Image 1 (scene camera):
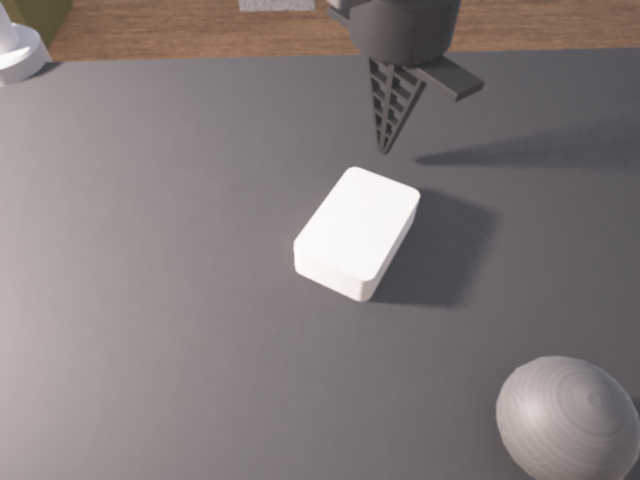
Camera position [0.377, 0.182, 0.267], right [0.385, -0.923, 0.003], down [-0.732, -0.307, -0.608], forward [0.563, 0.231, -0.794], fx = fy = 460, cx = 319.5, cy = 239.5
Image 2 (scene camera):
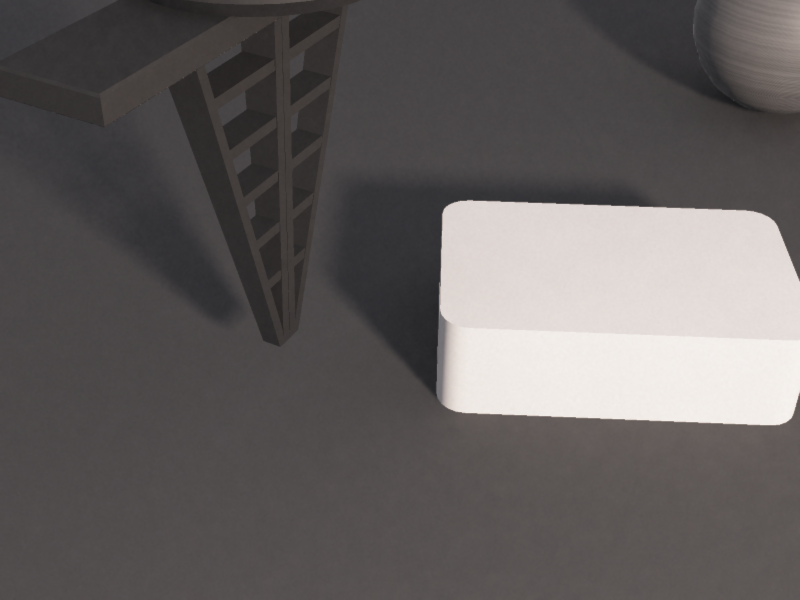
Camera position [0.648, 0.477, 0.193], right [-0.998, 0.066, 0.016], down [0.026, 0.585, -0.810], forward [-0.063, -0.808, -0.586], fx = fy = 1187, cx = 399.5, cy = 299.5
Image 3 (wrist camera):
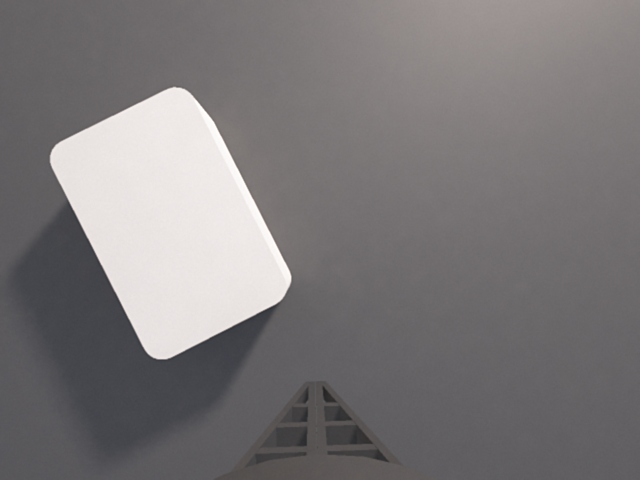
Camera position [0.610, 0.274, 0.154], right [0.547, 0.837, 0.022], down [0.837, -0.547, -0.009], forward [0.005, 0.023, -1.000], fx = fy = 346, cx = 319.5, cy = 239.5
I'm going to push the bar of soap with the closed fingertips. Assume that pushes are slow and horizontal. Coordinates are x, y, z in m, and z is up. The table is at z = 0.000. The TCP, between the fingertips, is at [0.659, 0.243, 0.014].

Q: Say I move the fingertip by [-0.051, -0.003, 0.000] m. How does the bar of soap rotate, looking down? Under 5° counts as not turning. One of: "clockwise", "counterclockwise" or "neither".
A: neither

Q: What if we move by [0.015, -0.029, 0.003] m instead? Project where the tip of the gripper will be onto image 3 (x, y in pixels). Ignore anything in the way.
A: [275, 463]
